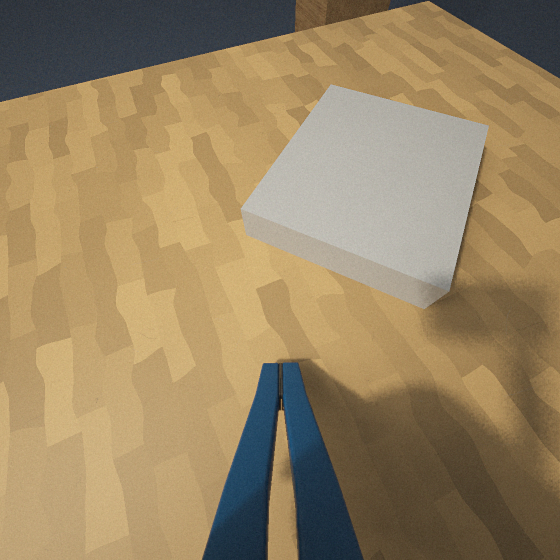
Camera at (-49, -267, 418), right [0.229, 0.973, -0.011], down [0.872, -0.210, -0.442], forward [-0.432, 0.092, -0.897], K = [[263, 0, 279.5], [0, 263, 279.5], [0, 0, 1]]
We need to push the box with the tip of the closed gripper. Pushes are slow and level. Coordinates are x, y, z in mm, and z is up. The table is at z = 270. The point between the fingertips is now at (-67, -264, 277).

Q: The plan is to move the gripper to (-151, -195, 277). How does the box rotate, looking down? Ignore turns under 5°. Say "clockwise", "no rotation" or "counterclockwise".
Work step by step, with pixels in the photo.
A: The push goes from (280, 370) to (351, 218).
In the photo, it goes mostly up.
The center of mass is at (370, 179). Projected to the push's height, it's at (367, 185).
The push's line passes through the center of mass.
Pushing up, through the center of mass, slides it with almost no turn.
Answer: no rotation

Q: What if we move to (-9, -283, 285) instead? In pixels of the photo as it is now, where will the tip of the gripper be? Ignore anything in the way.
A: (266, 535)

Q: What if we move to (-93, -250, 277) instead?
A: (294, 317)

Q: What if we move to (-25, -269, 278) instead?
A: (292, 472)

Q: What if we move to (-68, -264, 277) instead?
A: (279, 368)
